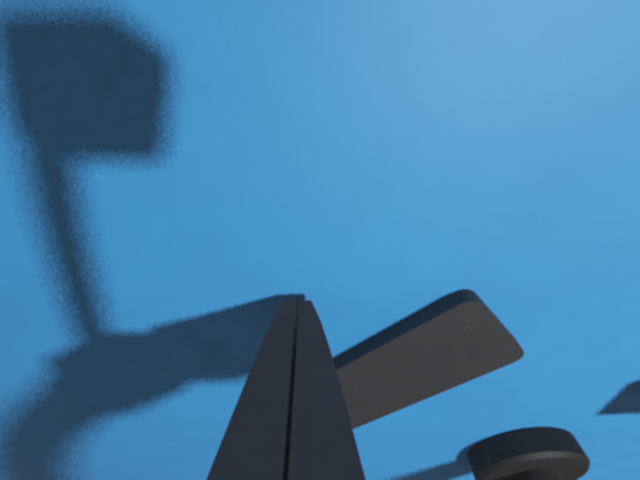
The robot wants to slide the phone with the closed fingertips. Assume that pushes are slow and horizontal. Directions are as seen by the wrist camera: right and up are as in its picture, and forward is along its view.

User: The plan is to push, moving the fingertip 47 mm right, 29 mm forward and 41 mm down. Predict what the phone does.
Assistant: It slides along with almost no turn.
